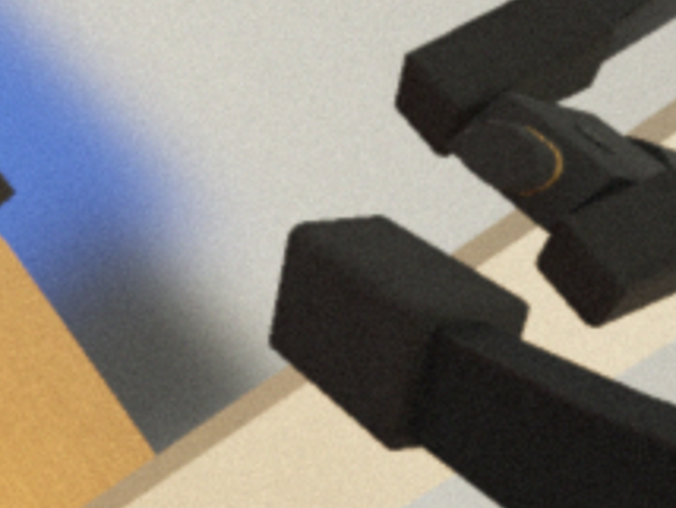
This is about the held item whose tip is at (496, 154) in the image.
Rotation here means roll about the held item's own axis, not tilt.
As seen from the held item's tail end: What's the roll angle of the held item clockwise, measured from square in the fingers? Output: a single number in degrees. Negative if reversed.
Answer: 8
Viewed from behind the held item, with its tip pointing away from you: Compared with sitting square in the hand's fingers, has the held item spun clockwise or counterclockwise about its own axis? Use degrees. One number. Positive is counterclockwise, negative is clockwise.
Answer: -8
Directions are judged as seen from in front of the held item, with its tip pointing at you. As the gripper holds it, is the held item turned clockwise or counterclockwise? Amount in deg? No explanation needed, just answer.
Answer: Counterclockwise, 8°
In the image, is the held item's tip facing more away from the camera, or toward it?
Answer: Toward
